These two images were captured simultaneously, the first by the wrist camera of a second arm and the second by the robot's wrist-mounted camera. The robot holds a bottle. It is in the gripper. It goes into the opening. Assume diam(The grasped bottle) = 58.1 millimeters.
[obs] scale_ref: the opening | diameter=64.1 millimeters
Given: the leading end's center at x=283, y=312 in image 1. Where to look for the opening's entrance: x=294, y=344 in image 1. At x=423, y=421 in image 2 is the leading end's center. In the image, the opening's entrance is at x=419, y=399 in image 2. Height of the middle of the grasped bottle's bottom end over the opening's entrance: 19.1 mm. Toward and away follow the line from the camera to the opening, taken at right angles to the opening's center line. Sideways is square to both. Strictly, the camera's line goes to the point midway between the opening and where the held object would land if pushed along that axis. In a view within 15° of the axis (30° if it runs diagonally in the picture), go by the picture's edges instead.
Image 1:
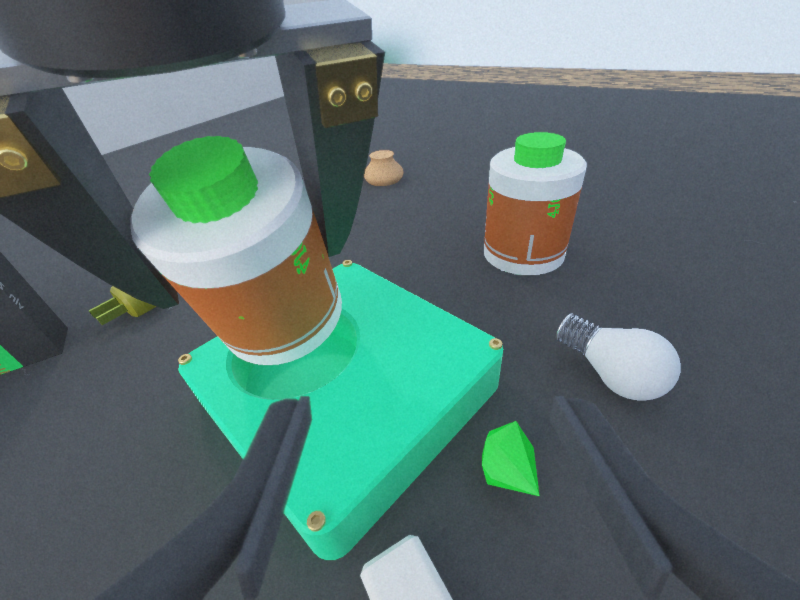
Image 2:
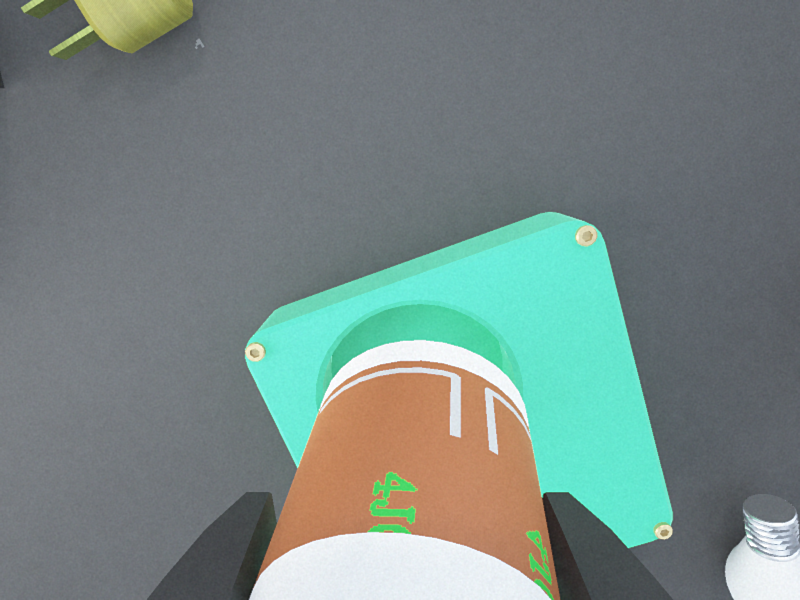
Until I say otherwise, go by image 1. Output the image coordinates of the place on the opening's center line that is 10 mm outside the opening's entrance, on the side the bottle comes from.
x=289, y=330
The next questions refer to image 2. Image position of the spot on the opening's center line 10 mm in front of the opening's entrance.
x=420, y=414
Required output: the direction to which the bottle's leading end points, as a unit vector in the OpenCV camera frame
[0.10, -0.48, 0.87]
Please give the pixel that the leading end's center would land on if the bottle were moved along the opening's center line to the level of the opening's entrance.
x=420, y=391
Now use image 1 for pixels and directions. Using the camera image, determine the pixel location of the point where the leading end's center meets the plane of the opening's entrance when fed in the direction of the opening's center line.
x=293, y=340
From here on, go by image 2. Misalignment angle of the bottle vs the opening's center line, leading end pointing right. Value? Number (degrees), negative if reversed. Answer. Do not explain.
7.1
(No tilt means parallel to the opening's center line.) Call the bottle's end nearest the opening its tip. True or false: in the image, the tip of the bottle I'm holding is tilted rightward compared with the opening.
True
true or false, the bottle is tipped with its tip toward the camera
true
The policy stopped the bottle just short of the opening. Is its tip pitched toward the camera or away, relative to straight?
Its tip is pitched toward the camera.
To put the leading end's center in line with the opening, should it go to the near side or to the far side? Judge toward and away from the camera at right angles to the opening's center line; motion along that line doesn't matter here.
Far side
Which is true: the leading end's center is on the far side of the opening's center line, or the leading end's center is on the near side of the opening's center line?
Near side
